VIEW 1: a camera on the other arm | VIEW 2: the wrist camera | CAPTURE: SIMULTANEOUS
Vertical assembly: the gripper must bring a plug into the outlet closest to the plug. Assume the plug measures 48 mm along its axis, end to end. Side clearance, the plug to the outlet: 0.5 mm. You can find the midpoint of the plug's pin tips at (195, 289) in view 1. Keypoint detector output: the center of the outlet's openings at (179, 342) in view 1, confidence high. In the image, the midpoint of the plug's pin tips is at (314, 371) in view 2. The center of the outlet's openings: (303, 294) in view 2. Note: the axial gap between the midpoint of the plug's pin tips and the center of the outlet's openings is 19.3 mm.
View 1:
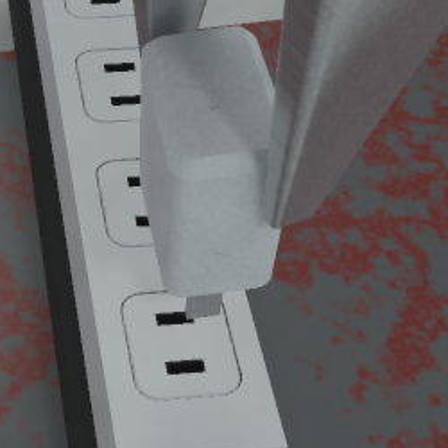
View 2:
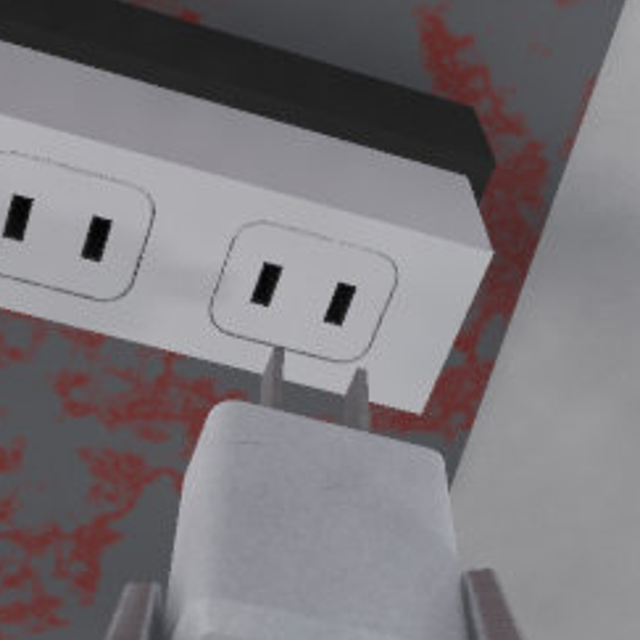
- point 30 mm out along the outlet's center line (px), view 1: (202, 246)
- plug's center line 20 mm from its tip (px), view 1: (203, 217)
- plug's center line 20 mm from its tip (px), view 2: (313, 482)
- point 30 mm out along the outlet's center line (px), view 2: (306, 421)
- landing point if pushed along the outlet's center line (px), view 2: (311, 295)
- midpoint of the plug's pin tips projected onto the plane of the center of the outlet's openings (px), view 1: (181, 347)
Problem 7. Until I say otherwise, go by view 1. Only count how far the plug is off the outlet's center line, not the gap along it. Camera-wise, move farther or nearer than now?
Farther
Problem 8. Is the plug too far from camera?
No
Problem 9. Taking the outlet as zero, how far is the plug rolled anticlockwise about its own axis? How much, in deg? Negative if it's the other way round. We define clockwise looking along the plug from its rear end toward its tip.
0
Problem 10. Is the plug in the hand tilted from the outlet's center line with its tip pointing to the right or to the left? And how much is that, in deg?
5 deg right
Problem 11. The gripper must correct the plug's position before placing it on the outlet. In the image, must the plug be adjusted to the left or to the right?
To the left
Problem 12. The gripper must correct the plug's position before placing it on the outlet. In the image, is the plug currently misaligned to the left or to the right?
To the right
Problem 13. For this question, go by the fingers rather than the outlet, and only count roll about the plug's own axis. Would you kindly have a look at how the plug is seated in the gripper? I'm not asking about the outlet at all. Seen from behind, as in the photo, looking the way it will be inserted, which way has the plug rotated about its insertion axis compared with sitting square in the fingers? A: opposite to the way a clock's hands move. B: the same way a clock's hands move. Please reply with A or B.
B
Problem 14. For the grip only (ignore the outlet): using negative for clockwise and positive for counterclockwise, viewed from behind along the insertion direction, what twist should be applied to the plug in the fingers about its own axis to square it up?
19°
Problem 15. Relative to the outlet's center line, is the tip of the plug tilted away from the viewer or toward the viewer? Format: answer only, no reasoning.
away
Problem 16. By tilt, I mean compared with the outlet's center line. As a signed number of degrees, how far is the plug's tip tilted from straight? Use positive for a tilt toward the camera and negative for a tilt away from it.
-2°
